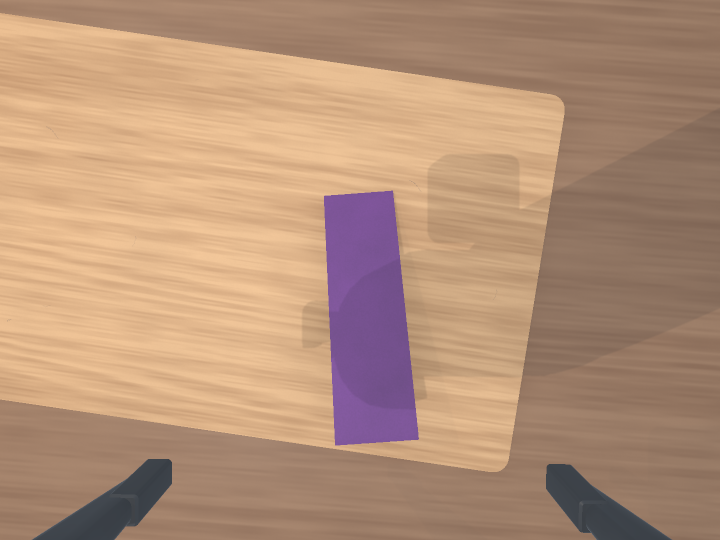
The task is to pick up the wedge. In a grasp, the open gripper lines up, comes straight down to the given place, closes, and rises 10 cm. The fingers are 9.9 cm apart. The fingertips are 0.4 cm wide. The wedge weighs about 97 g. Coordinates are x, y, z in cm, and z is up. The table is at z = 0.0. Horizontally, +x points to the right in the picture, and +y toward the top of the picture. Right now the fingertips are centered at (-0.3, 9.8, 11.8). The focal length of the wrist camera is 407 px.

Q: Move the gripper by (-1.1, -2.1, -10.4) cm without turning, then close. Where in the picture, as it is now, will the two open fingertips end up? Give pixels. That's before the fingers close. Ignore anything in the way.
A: (245, 407) and (434, 409)

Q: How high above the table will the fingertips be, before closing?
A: 1.4 cm

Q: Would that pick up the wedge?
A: Yes.

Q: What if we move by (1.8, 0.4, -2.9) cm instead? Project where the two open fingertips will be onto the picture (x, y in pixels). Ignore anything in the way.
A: (265, 413) and (559, 417)

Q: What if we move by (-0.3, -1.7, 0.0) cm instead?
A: (162, 532) and (533, 537)

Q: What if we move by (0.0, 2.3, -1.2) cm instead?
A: (191, 372) and (527, 376)
